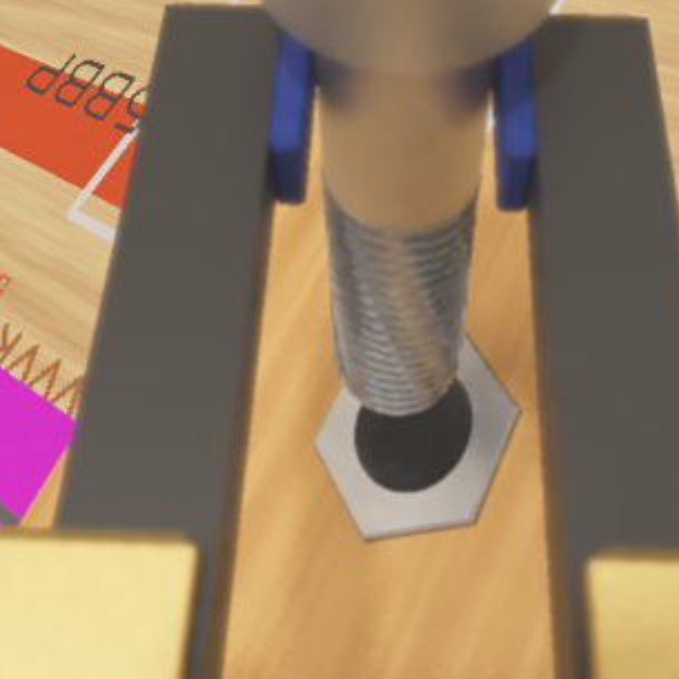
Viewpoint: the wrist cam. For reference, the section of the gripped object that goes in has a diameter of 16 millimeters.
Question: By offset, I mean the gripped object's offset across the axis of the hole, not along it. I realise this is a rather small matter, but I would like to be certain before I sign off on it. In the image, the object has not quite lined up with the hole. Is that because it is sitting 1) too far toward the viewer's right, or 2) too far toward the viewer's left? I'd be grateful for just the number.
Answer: 1
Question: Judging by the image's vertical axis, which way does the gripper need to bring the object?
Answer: Down
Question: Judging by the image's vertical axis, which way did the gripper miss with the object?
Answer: Up
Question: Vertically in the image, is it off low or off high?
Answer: High
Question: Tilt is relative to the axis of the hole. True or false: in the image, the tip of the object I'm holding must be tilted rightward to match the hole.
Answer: True
